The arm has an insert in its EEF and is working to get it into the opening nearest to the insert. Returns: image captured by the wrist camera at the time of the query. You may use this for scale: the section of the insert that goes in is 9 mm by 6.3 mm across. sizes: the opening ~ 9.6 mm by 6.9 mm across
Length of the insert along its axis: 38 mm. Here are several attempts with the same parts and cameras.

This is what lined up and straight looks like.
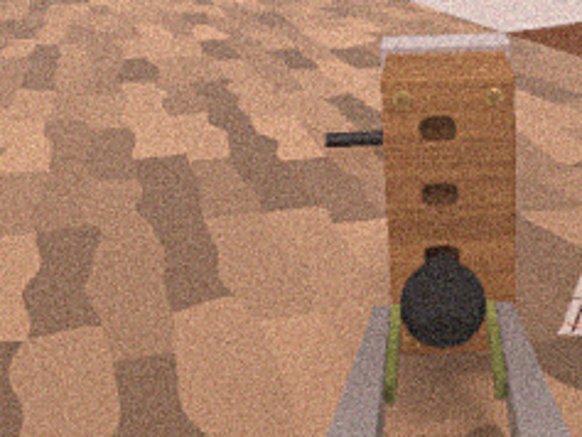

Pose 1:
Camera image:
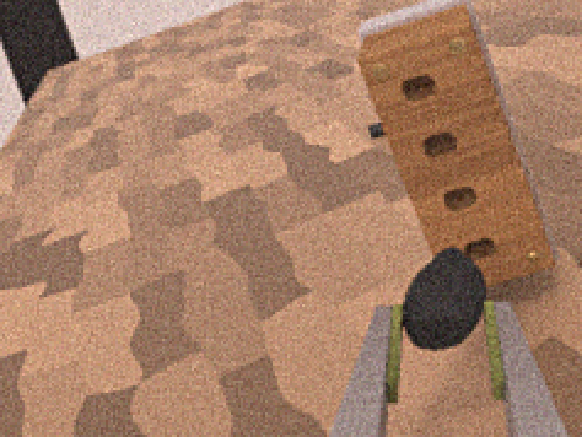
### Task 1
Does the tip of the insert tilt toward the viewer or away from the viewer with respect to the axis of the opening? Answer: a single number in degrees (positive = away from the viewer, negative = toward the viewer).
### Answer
-3
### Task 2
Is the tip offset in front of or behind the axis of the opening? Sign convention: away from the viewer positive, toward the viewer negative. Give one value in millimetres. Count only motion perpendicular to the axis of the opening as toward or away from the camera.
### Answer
3.1
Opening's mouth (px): (460,199)

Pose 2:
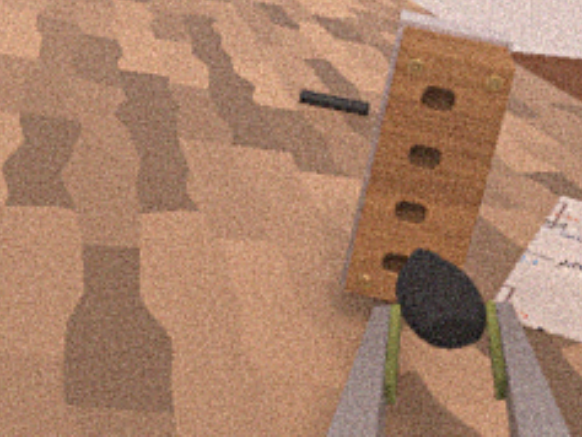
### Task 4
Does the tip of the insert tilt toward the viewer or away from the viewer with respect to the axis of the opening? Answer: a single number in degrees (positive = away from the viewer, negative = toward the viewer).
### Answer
-4
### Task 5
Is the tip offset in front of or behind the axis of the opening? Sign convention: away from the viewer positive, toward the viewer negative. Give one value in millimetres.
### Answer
-1.3
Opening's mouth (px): (410,212)

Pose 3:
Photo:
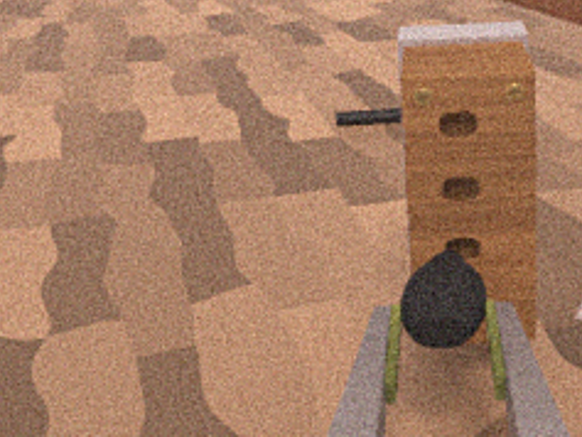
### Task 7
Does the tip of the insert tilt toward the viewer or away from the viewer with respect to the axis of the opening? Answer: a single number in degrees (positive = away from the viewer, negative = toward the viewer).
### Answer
0
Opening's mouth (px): (462,250)

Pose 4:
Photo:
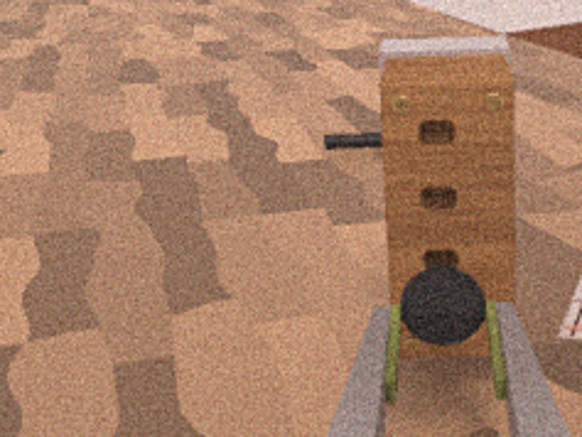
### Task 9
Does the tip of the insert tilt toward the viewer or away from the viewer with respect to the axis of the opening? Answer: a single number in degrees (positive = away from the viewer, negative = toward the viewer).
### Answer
6
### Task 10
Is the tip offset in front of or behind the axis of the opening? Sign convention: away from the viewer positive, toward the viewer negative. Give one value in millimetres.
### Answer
2.0
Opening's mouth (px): (440,261)

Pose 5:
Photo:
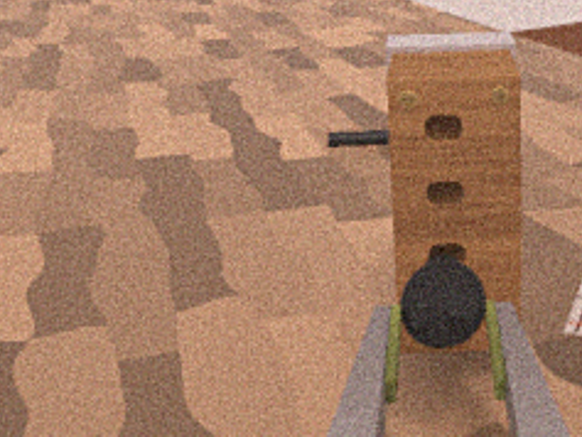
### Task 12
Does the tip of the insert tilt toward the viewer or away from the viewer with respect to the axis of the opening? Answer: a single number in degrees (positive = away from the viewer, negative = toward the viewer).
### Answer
0
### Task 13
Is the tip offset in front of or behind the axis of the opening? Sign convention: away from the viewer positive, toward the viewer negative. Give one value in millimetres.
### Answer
0.3
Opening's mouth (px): (447,256)

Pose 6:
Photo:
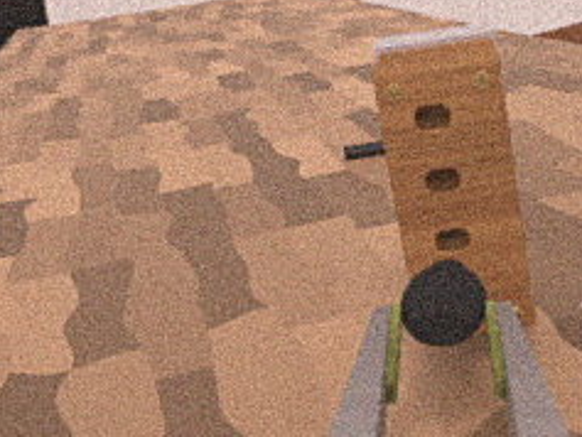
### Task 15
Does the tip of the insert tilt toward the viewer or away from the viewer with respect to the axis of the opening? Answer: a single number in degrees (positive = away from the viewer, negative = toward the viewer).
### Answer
2
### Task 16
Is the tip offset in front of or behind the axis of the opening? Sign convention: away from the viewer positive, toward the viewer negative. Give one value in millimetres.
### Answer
2.3
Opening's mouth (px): (452,241)

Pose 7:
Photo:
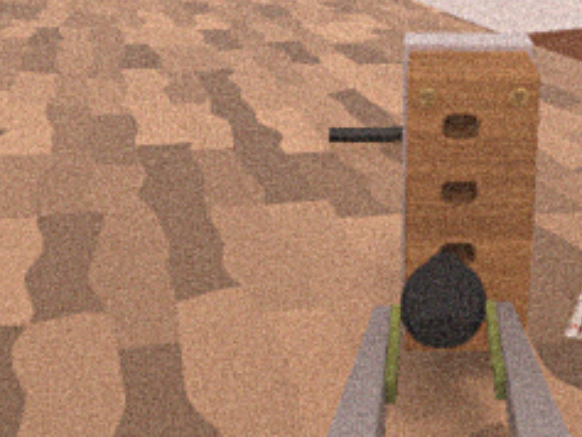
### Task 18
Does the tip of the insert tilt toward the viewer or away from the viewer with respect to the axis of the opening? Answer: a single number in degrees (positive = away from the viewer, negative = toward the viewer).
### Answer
-1
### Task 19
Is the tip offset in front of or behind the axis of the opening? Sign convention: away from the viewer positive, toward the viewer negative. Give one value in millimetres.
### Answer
-0.4
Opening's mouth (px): (457,255)
